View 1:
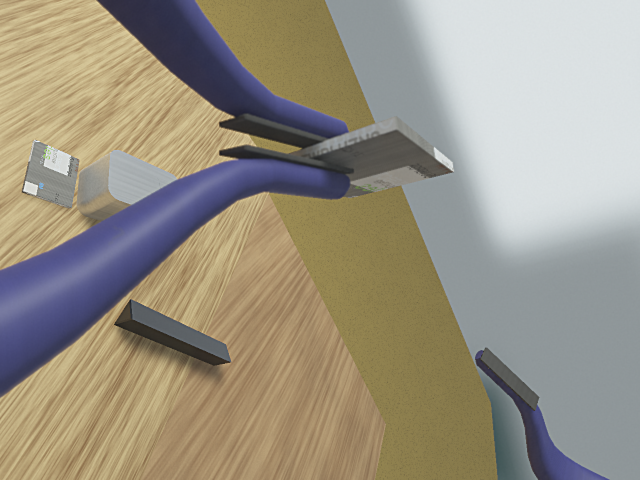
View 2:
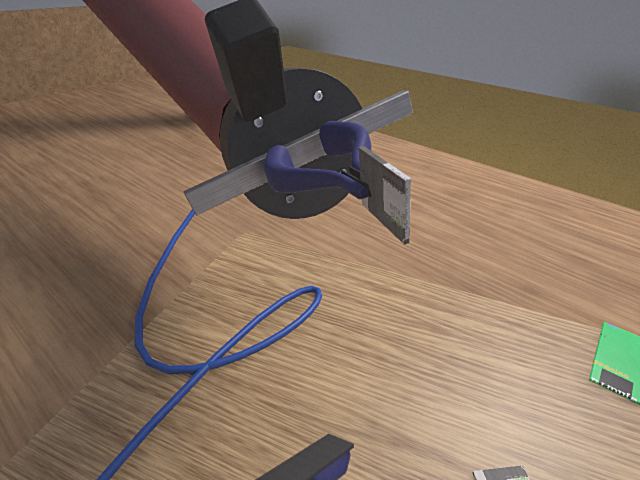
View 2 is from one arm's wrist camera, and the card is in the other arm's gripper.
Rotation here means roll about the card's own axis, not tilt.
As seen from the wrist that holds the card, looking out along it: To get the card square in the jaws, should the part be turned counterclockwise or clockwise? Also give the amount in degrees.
clockwise, 10°
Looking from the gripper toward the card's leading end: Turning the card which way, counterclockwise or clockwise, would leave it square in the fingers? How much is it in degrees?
clockwise, 10°
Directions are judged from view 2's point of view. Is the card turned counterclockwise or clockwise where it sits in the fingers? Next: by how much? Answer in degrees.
clockwise, 10°
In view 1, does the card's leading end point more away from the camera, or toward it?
away
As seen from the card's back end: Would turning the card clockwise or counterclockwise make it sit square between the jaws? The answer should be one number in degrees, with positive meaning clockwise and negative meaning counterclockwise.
10
